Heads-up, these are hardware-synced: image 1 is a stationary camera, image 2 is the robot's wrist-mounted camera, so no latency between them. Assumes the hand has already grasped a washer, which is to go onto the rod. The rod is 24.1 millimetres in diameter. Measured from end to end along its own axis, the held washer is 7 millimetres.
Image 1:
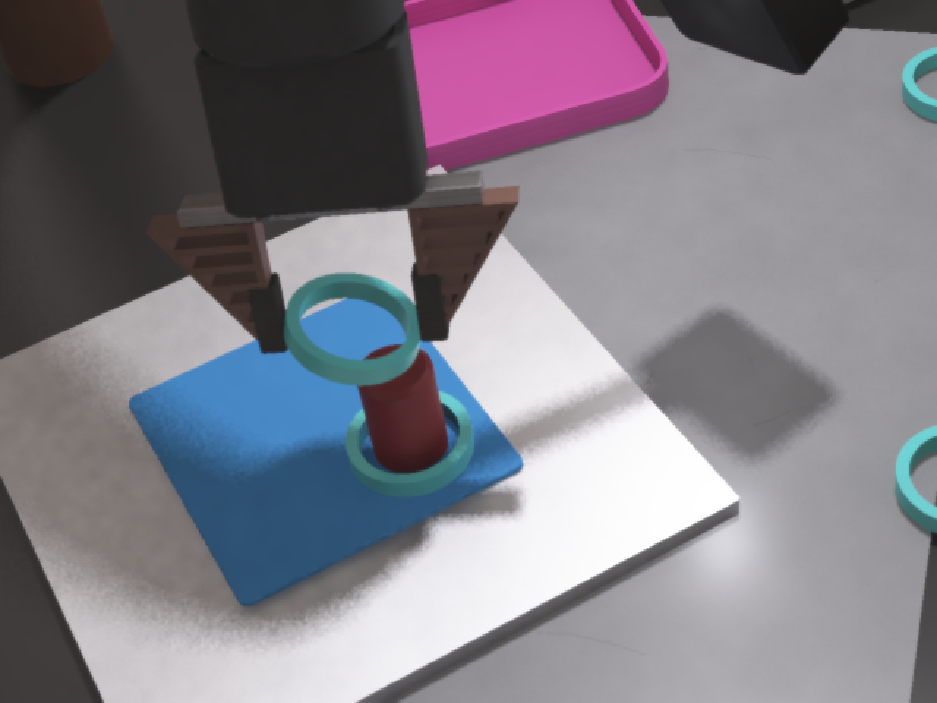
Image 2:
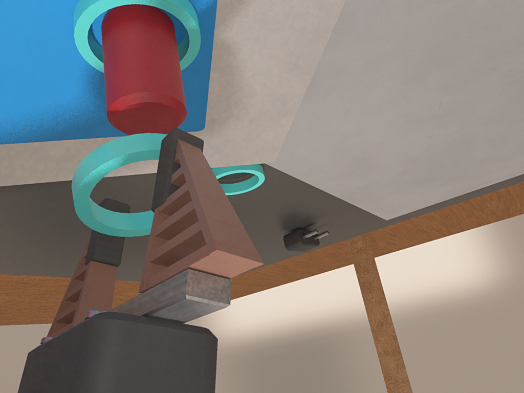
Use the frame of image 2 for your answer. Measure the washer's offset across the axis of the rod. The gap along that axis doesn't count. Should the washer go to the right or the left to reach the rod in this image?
The right

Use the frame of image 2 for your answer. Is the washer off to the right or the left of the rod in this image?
The left

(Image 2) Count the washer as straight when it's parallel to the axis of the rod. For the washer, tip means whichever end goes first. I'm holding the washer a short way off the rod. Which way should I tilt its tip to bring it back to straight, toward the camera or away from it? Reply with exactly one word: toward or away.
toward

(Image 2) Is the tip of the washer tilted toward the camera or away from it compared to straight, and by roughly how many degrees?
Away from the camera, 15.6°

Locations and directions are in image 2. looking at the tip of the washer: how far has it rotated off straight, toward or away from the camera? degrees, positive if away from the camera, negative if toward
+15.6°

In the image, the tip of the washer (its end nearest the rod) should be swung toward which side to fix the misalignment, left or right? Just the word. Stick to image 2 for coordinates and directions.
right

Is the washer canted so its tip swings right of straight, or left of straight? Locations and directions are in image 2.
Left

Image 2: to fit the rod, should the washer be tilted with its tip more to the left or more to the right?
right

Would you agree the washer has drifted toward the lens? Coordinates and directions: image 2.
No

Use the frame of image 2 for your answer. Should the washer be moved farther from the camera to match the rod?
No
